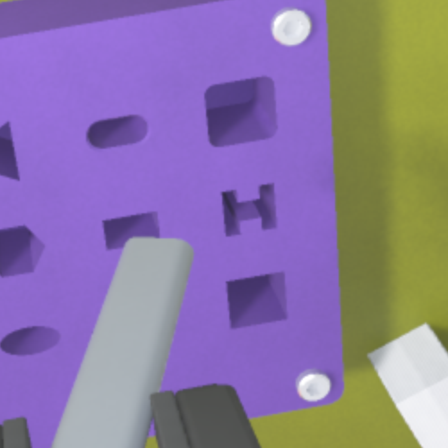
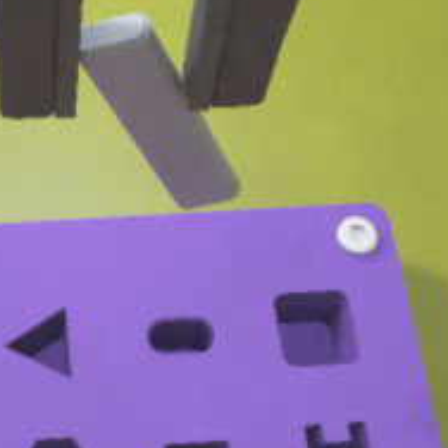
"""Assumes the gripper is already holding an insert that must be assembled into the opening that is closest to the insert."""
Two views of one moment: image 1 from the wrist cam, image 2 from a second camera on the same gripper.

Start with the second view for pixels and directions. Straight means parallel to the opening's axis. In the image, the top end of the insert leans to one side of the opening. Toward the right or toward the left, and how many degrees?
Toward the left, 20°
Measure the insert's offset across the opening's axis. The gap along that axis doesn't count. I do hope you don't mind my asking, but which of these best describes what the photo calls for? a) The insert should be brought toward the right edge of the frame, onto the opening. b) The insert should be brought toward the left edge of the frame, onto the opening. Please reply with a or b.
a
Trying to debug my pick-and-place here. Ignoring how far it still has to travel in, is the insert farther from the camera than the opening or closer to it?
Farther
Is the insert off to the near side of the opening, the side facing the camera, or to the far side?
far
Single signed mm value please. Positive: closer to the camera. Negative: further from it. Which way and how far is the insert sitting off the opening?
-3.9
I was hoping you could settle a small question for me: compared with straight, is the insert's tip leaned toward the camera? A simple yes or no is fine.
No
